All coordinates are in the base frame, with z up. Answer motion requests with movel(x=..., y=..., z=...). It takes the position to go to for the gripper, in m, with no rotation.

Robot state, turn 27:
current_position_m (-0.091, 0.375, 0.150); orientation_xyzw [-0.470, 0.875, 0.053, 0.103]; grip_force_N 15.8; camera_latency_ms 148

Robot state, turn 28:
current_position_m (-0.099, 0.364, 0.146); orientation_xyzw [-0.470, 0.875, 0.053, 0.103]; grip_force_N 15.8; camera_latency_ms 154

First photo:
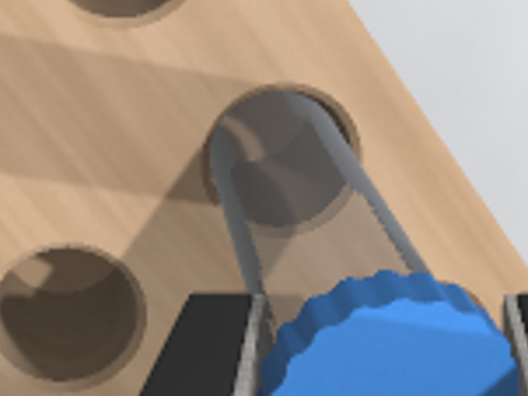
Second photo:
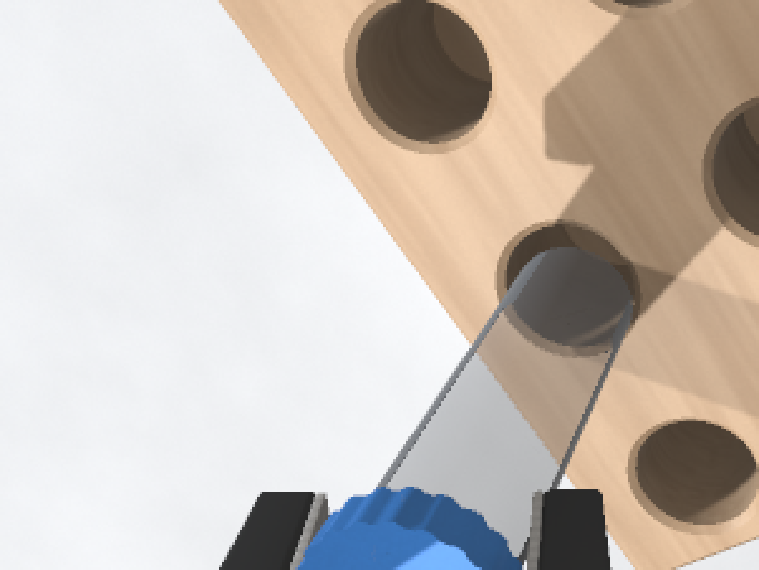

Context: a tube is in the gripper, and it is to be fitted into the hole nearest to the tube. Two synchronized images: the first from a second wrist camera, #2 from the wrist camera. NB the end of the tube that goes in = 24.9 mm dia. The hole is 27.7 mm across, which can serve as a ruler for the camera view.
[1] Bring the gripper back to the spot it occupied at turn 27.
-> movel(x=-0.091, y=0.375, z=0.150)

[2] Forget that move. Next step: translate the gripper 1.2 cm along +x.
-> movel(x=-0.087, y=0.364, z=0.146)
